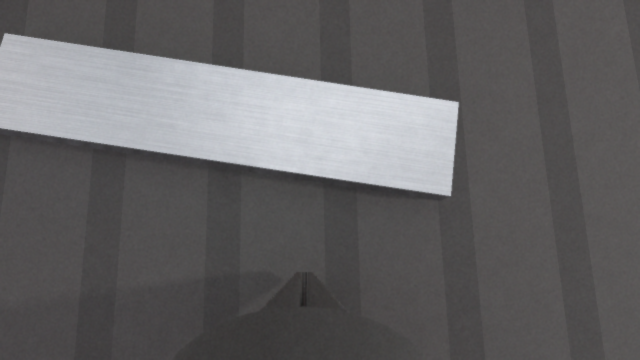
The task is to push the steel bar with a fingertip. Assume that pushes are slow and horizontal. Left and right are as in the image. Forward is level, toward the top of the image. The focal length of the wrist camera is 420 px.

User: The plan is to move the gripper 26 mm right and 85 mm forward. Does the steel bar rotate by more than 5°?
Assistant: Yes.

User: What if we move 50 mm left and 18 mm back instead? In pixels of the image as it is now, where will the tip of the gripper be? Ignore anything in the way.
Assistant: [169, 327]

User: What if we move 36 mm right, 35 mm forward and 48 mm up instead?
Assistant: [427, 156]

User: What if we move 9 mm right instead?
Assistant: [327, 276]

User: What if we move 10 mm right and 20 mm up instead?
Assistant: [333, 277]
